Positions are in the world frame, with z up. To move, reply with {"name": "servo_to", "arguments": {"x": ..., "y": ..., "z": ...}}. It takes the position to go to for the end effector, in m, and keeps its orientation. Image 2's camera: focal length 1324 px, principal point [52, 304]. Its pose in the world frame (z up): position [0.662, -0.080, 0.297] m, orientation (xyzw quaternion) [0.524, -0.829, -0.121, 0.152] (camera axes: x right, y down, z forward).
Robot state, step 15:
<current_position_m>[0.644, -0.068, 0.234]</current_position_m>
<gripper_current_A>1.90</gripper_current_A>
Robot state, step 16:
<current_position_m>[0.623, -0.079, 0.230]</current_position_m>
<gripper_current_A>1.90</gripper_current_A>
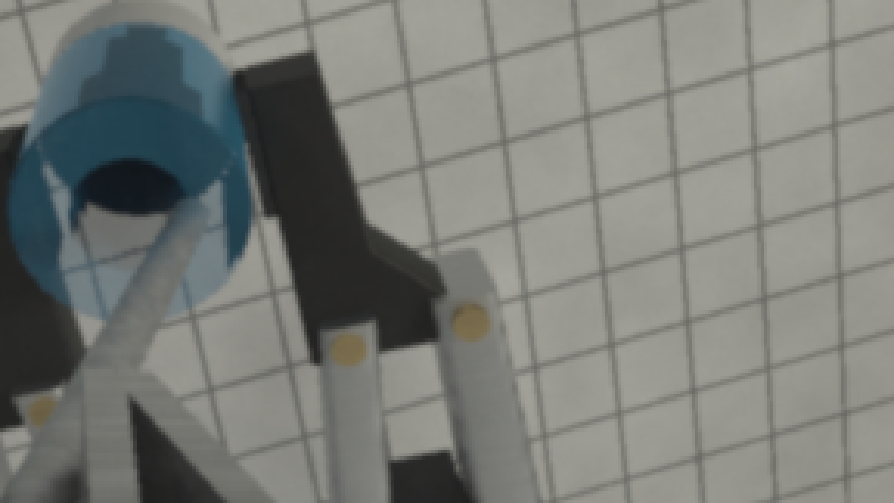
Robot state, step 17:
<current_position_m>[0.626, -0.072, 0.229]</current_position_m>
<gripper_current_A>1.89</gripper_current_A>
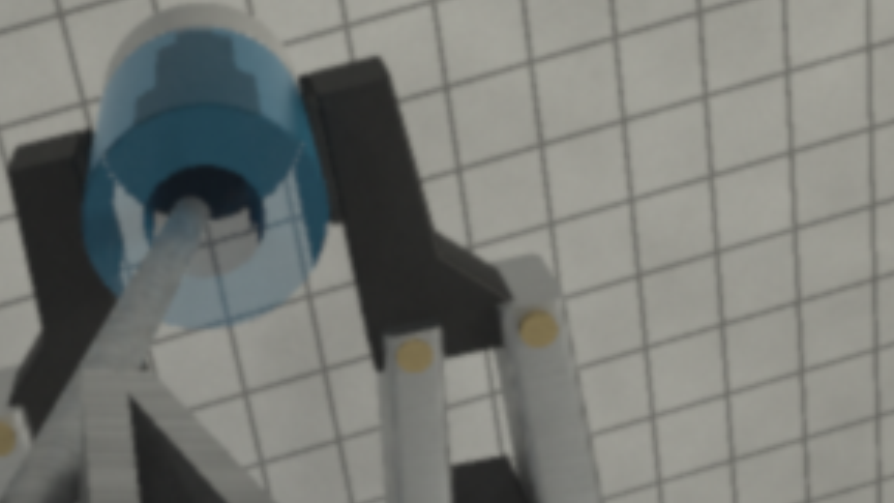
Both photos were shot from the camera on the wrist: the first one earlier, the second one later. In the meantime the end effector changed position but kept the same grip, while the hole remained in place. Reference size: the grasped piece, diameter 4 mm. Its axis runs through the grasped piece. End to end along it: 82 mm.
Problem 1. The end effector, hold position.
{"name": "servo_to", "arguments": {"x": 0.626, "y": -0.072, "z": 0.229}}
